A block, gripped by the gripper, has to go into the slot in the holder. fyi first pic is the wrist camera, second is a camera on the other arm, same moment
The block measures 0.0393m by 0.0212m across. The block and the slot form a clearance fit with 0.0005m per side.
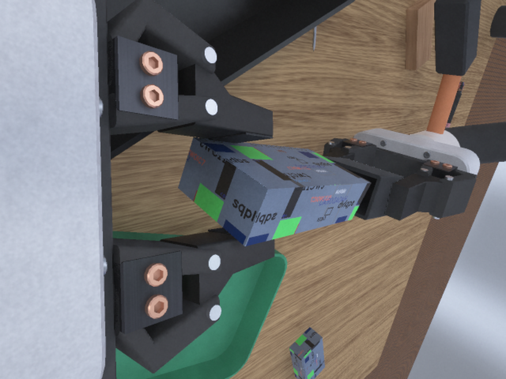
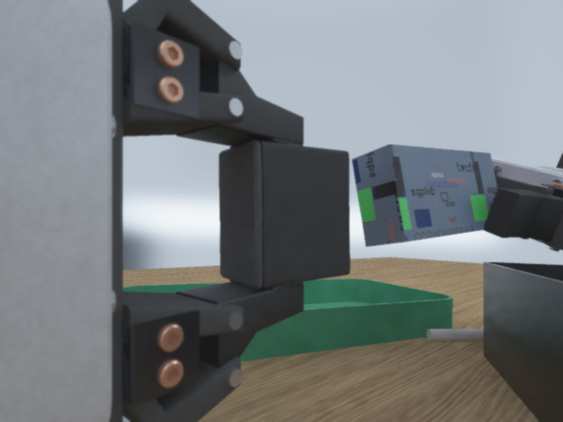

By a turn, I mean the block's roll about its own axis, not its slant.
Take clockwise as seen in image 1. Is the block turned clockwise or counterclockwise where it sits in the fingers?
Clockwise
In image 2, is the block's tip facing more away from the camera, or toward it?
Toward
